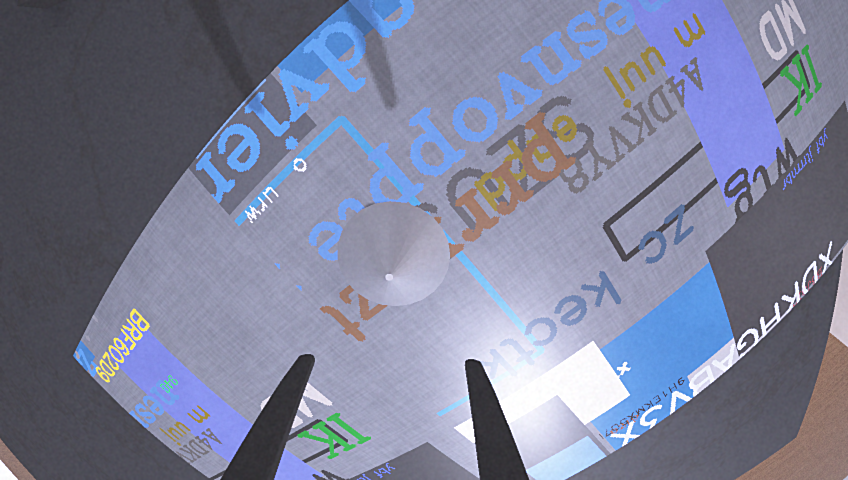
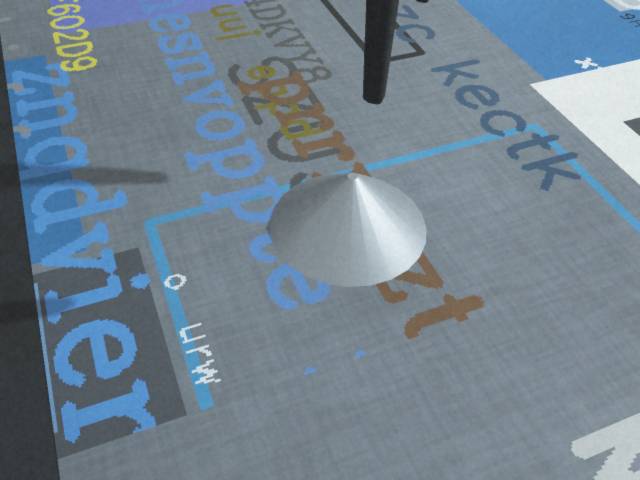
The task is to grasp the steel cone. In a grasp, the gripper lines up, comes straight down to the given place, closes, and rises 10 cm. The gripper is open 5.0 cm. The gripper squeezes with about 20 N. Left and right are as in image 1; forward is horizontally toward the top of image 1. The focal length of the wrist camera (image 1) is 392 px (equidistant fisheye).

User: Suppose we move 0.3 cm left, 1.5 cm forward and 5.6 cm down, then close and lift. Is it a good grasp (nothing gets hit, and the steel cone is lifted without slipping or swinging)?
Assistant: No.
